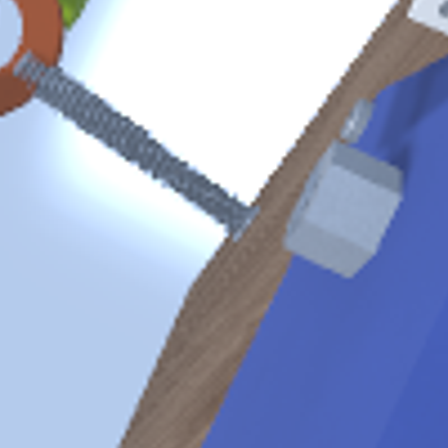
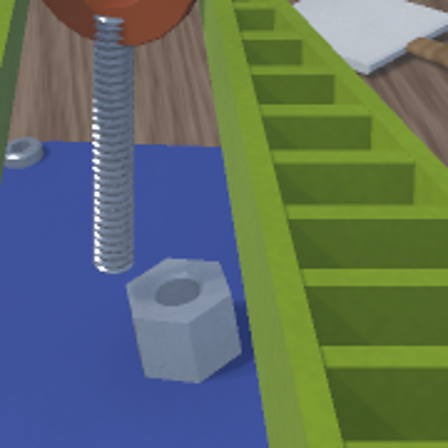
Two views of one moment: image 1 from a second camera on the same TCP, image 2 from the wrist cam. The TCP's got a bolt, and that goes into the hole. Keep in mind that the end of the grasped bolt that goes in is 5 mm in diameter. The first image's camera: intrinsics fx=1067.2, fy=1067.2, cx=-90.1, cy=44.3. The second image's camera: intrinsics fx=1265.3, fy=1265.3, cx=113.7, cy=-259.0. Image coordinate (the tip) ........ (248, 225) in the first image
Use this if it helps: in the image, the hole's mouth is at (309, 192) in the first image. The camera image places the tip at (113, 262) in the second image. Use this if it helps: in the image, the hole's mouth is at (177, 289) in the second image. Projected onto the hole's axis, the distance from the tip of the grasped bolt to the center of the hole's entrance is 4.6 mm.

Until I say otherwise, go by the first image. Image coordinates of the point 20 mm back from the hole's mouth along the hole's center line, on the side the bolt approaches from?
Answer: (147, 114)
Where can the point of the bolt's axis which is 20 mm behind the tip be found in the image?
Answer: (102, 121)
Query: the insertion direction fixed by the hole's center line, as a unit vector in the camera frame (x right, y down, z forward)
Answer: [0.87, 0.43, -0.25]
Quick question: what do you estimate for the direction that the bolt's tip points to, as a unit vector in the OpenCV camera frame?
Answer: [0.77, 0.56, -0.31]
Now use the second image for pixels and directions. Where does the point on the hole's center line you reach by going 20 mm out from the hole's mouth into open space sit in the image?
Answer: (148, 136)
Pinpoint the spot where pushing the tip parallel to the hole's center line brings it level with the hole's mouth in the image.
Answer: (120, 297)
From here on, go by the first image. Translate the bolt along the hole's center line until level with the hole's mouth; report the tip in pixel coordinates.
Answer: (287, 244)
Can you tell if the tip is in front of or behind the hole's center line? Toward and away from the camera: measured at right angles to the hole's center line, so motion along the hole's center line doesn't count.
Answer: in front
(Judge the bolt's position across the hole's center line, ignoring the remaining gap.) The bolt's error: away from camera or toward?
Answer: Toward the camera.
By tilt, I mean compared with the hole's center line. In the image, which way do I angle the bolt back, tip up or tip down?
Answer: Tip up
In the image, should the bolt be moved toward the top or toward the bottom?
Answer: Top
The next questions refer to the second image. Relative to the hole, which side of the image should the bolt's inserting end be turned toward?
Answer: Right
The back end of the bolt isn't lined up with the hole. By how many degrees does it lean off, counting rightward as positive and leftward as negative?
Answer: +10°
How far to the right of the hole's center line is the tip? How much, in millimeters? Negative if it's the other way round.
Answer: -6.9
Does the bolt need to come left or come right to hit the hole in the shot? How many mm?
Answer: Right, 6.9 mm
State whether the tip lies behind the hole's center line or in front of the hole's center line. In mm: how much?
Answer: 0.9 mm behind
